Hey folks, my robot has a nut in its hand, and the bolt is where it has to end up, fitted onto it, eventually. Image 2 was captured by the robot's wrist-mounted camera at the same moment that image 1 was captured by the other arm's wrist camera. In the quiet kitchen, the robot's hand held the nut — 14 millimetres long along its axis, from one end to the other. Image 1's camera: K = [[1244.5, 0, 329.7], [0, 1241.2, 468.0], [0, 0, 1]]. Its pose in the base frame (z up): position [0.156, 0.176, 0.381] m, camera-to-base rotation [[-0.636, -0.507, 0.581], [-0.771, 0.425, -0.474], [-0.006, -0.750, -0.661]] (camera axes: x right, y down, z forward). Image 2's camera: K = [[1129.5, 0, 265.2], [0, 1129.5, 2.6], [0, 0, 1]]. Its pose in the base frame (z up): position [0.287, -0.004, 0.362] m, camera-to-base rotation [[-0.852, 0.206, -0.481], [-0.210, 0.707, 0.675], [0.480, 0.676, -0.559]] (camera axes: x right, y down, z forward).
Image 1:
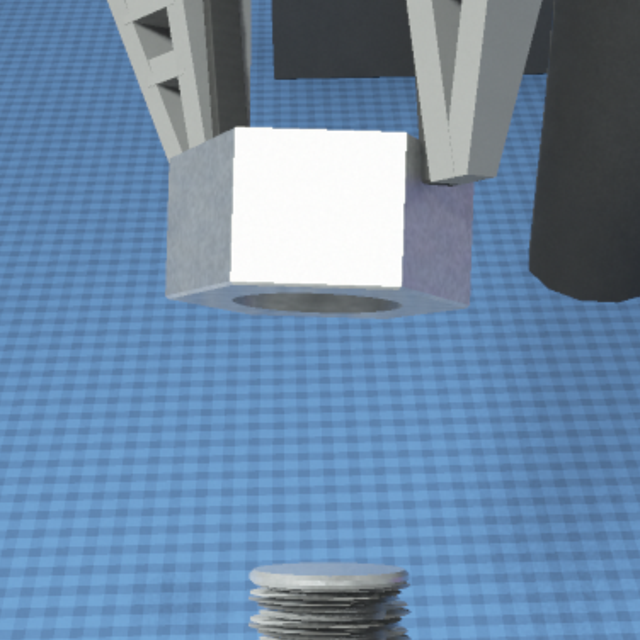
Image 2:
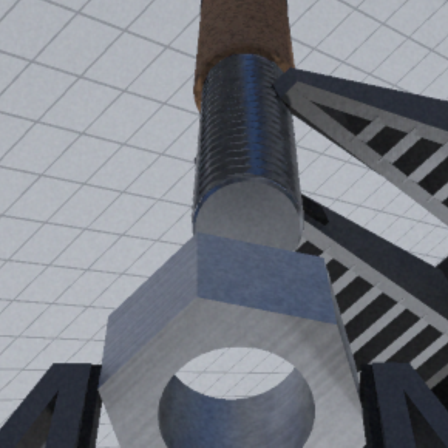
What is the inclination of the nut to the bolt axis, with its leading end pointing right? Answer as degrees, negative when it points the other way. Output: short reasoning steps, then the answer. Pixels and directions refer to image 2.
Leading end at [233, 339]
10 mm back along its center line: [235, 393]
If it were straight, that would be at [233, 394]
The difference has a component of 2.7 px right
At about 9.26 px/mm, that's 2.7 / 9.26 = 0.3 mm
Its rear end leans asin(0.3 / 10) = 2° that way, so its leading end points left
Final answer: -2
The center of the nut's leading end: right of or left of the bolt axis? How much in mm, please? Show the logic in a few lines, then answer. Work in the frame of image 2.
Leading end at [233, 339], bolt at [247, 228]
Gap along the axis ≈ 25.7 mm
Pushed straight on, it lands at [234, 227]
Its miss has a component of 13.7 px left
Scale that way ≈ 7.24 px/mm
Offset = 13.7 / 7.24 = 1.9 mm
Final answer: 1.9 mm left
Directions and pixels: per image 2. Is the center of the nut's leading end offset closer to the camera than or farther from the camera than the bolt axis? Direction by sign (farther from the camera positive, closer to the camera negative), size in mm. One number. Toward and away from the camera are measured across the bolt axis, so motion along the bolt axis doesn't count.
-0.2
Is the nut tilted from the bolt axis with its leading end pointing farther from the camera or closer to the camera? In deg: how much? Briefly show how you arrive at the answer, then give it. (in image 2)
If it were straight, the nut would be seen about 35° from end-on
It's seen about 34° from end-on
Its rear end leans 35 - 34 = 1° closer to the camera, so its leading end points farther from the camera
Final answer: 1° farther
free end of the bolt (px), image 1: [329, 568]
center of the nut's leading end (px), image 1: [317, 303]
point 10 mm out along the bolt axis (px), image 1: [329, 465]
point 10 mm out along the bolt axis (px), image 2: [248, 267]
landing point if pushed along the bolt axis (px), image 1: [317, 567]
